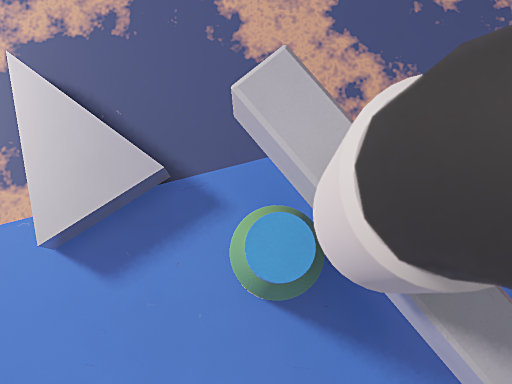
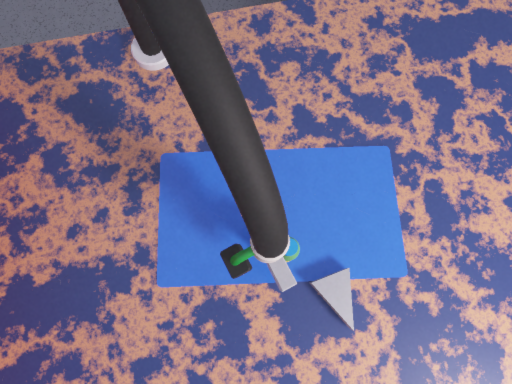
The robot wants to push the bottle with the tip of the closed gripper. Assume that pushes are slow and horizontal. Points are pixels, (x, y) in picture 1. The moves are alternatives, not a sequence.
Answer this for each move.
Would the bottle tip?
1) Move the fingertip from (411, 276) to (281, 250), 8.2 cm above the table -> Yes.
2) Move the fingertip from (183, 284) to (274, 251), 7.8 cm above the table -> Yes.
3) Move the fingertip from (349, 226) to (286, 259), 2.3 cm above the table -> No.
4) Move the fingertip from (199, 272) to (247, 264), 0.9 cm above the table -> No.
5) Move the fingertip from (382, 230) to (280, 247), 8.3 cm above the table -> Yes.
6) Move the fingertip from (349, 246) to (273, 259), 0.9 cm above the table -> No.
